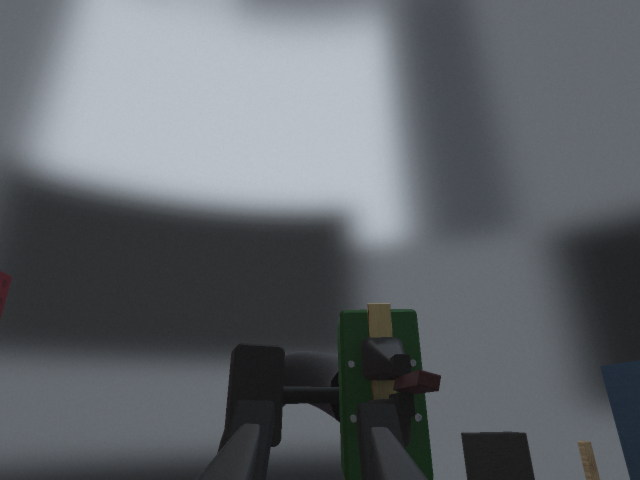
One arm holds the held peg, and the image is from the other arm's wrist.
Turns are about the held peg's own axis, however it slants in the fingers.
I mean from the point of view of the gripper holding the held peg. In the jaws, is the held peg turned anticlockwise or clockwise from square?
Anticlockwise
